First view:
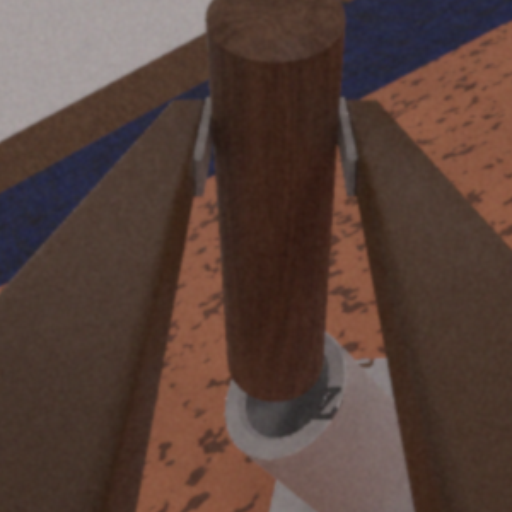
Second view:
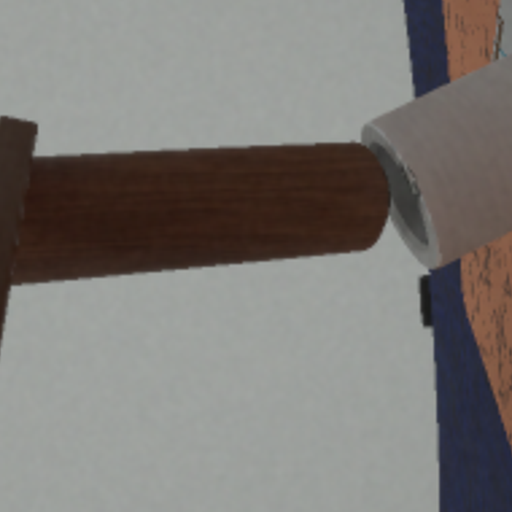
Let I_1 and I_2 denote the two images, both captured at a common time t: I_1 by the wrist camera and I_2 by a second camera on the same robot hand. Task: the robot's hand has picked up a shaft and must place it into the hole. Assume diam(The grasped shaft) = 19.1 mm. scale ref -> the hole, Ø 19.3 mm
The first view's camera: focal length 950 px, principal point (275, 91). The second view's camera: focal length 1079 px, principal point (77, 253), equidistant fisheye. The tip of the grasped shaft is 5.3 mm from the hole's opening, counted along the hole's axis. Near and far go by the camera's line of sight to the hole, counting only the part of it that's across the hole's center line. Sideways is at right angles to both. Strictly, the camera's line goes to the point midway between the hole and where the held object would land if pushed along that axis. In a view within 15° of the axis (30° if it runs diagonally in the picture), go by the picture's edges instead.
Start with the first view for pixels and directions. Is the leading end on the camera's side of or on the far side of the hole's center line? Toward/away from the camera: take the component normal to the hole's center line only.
far side
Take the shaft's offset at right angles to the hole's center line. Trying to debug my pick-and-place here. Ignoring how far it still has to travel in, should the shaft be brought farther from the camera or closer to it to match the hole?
Closer
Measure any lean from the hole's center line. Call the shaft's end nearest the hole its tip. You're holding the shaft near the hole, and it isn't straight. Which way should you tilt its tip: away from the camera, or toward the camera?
toward
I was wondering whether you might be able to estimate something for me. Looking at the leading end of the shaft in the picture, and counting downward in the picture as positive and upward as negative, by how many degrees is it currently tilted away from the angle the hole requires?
+22°
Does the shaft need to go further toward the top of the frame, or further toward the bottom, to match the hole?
Further toward the bottom
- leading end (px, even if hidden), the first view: (275, 363)
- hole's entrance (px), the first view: (283, 389)
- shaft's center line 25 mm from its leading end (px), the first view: (275, 288)
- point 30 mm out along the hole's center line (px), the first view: (199, 312)
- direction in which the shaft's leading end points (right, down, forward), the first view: [0.00, 0.73, 0.68]
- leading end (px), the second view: (364, 196)
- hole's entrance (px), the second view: (398, 197)
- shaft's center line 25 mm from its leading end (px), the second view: (241, 204)
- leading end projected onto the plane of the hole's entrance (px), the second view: (390, 183)
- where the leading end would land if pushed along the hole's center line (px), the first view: (288, 376)
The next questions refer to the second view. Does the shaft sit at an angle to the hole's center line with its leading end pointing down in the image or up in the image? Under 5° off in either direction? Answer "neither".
down
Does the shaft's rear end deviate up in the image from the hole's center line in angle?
yes
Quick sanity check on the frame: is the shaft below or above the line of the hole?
Above
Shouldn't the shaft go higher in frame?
No
